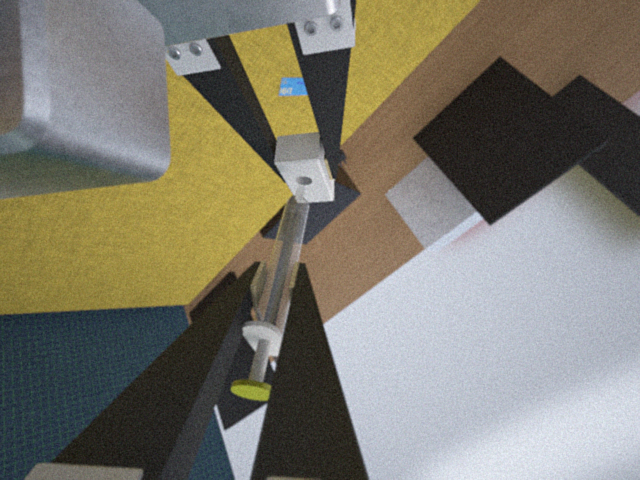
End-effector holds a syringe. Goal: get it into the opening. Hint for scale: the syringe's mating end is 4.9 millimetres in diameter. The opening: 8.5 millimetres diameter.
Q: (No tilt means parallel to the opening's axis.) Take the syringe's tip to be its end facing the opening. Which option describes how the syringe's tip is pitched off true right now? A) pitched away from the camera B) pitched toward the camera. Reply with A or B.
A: A
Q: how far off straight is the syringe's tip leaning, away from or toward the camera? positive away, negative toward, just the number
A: +21°
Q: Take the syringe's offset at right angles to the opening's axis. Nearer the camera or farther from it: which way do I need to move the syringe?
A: Farther from it.
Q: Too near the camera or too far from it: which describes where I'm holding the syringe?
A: Too near the camera.
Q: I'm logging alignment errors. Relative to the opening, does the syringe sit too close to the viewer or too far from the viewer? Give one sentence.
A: It sits too close to the viewer.
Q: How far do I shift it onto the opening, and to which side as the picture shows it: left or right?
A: 0.9 mm to the right
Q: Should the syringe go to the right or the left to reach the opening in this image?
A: The right
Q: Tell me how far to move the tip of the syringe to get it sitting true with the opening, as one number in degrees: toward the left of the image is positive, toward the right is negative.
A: 6°
